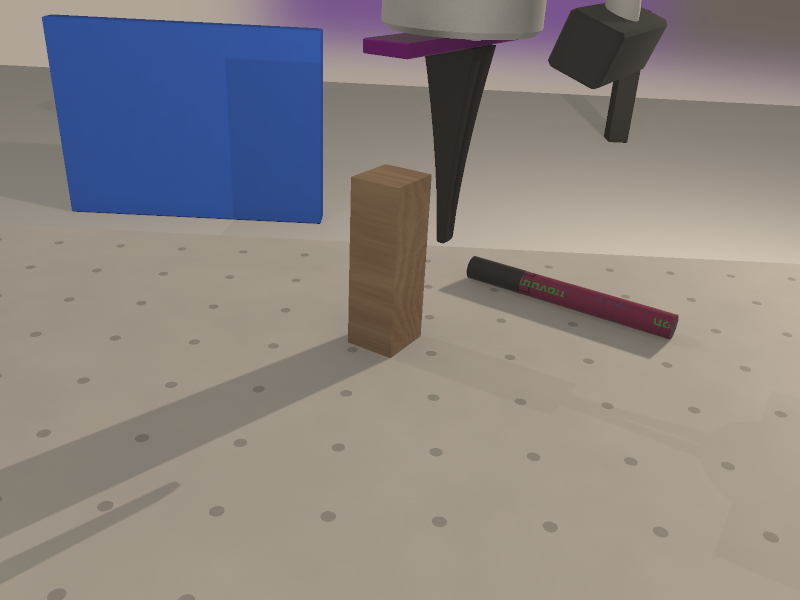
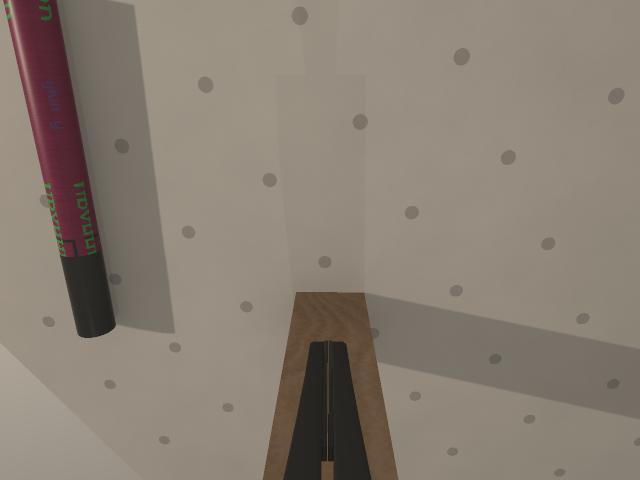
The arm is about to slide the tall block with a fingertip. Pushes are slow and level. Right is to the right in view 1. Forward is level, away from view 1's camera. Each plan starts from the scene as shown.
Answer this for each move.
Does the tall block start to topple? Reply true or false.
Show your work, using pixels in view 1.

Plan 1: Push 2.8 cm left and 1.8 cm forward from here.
Center of mass: (388, 261)
Path: (444, 240) to (390, 225)
The push is 7.1 cm up, and the edge of the base is 1.5 cm past the center of mass.
Tipping takes table friction over about 0.2, and most tables have more.
Answer: true

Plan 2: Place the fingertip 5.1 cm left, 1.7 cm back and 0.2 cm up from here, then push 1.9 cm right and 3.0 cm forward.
Center of mass: (388, 261)
Path: (344, 245) to (384, 226)
The push is 7.2 cm up, and the edge of the base is 1.6 cm past the center of mass.
Tipping takes table friction over about 0.2, and most tables have more.
Answer: true
